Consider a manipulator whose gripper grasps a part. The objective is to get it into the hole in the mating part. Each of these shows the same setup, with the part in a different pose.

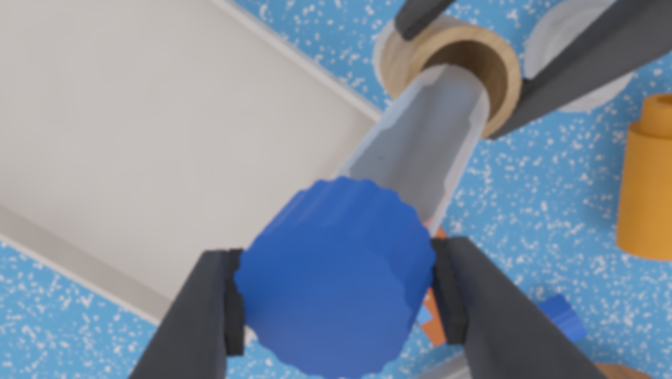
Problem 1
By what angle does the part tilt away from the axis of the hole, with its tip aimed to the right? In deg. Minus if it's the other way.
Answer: 23
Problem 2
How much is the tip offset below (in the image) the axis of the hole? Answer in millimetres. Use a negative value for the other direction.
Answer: 2.9
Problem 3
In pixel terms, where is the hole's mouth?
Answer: [462, 87]
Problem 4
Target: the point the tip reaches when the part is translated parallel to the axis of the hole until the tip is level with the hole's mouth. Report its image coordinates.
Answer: [441, 102]
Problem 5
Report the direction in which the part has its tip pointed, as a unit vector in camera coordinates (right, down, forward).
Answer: [0.38, -0.47, 0.80]
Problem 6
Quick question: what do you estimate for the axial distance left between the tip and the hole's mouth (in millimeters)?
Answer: 3.9 mm

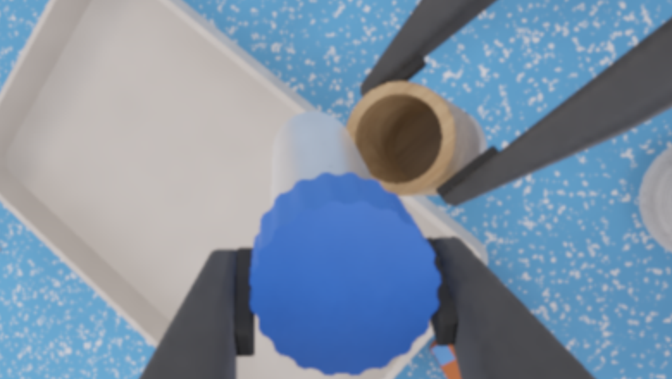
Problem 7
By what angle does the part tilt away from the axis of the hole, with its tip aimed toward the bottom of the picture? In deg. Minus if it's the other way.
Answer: -10
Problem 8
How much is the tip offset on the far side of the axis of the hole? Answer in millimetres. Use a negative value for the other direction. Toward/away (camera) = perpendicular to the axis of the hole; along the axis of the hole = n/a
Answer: 15.8
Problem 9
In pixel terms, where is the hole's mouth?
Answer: [397, 139]
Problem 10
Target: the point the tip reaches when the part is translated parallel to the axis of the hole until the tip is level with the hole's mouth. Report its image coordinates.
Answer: [323, 152]
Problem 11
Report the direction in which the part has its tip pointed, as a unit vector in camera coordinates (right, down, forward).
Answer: [-0.01, -0.35, 0.94]
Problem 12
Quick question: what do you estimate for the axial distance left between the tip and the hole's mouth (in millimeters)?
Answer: 6.7 mm

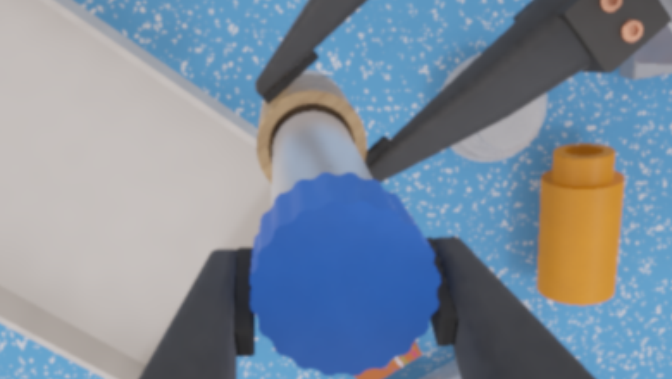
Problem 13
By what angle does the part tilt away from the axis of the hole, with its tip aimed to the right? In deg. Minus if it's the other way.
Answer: 0
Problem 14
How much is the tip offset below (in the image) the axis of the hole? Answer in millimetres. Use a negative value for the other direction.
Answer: 0.0
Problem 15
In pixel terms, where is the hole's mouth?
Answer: [311, 147]
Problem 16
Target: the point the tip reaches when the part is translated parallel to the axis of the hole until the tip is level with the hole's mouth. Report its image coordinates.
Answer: [311, 147]
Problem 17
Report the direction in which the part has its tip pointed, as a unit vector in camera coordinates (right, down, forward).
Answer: [-0.01, -0.35, 0.94]
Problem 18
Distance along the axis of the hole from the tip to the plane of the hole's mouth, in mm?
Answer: Hard to tell from nearly end-on: probably 0 to 14 mm. A side view would settle it.
